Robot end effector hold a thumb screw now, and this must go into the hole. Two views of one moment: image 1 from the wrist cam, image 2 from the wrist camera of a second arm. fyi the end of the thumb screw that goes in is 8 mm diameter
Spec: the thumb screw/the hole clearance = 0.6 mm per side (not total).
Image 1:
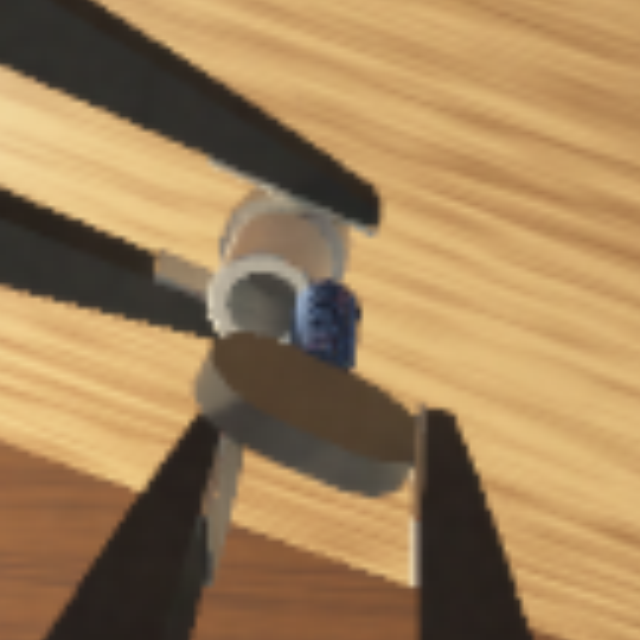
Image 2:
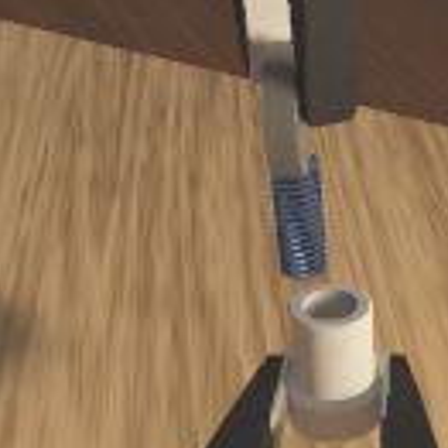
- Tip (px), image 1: (328, 308)
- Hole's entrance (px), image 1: (263, 306)
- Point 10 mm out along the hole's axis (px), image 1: (250, 341)
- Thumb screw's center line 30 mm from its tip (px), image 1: (307, 425)
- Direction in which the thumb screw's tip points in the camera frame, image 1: [0.00, -0.46, 0.89]
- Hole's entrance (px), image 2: (330, 304)
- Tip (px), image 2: (303, 269)
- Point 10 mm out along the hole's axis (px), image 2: (327, 250)
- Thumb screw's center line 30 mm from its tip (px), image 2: (287, 90)
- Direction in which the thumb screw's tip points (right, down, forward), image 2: [0.00, 0.82, 0.58]
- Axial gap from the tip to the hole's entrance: 2.5 mm
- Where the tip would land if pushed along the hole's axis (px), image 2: (304, 282)
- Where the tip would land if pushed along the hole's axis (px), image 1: (330, 300)
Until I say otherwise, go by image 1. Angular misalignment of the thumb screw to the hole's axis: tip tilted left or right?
Left
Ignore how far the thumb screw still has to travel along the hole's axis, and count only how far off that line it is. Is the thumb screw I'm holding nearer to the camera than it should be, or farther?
It's nearer than it should be.
